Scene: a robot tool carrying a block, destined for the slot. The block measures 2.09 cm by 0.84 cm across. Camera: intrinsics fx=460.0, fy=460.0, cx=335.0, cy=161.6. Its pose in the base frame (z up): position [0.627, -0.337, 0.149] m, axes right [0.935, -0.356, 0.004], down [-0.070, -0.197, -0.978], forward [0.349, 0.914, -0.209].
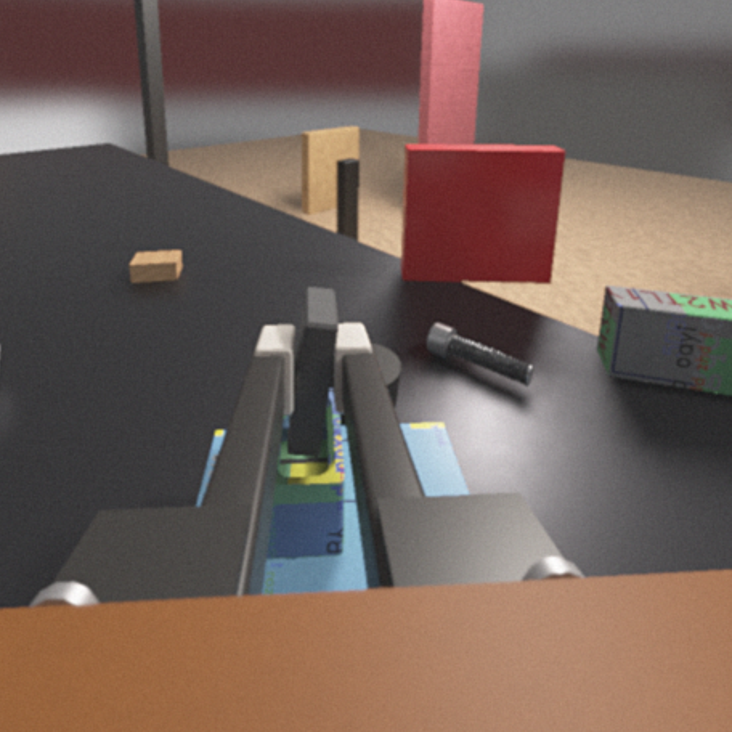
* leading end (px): (303, 428)
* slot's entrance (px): (303, 430)
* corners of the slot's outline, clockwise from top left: (282, 398), (326, 396), (329, 470), (276, 472)
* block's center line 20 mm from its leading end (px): (313, 362)
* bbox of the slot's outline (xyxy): [276, 396, 329, 472]
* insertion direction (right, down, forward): [0.00, 0.98, 0.21]
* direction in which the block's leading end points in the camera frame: [-0.14, 0.98, 0.16]
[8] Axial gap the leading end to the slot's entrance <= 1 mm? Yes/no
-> yes
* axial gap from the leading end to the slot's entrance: 1.0 mm
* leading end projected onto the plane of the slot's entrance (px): (303, 431)
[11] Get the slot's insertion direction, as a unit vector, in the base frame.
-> [0.00, 0.00, -1.00]
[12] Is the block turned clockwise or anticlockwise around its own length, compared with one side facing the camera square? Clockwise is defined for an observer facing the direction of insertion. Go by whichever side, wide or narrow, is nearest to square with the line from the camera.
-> anticlockwise
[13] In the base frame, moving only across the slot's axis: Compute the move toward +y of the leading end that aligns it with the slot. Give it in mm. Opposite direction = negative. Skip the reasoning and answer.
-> 0.2
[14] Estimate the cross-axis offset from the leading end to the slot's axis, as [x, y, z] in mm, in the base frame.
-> [0.1, 0.2, 0.0]
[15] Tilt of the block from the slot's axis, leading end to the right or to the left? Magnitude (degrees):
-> left, 8°
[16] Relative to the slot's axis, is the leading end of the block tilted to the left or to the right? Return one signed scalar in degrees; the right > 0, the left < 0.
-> -8
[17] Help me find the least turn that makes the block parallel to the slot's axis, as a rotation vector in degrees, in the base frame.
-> [0, -8, 0]
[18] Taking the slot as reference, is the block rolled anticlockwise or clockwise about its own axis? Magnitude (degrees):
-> 0°
